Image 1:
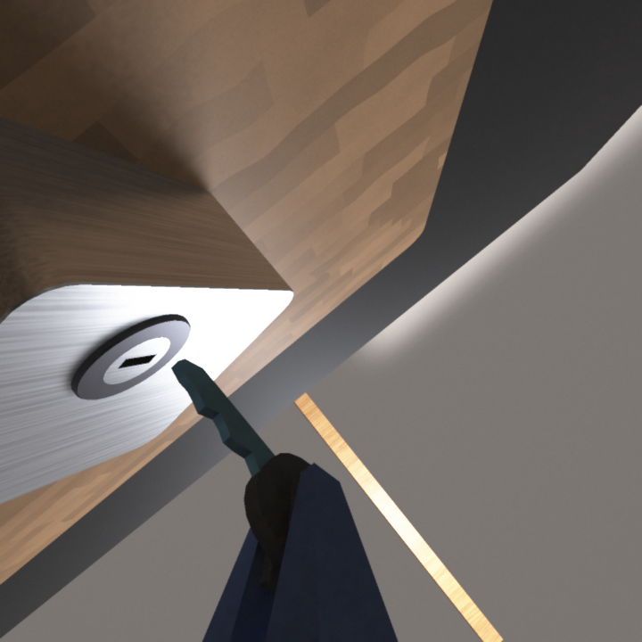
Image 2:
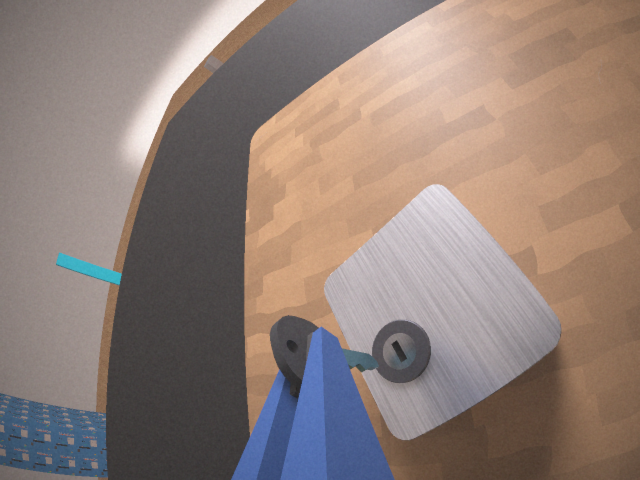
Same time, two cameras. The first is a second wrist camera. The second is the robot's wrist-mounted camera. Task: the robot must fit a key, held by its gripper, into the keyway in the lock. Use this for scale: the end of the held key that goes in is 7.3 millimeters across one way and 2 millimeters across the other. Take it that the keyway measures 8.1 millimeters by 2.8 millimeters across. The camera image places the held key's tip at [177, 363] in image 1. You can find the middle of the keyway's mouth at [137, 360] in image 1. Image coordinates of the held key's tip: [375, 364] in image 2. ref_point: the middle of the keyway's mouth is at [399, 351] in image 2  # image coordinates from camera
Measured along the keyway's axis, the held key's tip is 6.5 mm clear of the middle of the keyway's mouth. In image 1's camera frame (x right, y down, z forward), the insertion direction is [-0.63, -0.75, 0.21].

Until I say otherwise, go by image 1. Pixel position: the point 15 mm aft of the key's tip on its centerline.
[231, 429]

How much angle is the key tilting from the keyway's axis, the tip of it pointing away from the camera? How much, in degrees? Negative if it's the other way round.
-5

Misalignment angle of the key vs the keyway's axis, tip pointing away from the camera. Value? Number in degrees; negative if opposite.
-5

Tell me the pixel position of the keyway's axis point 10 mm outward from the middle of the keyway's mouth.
[168, 403]

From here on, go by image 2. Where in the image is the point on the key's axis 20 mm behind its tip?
[339, 359]

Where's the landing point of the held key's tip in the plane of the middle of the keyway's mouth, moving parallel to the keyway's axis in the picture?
[384, 364]

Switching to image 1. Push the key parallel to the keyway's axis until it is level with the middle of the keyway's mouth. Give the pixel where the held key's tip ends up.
[157, 335]

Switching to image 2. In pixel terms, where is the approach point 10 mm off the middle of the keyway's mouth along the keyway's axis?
[385, 350]

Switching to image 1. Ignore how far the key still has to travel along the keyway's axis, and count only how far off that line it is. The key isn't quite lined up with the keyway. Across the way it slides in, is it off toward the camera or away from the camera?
toward

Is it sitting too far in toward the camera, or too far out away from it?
Too far in toward the camera

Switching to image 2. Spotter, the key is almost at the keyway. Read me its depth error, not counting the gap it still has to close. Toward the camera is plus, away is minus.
-5.8 mm

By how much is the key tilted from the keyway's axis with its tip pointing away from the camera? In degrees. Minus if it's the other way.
-2
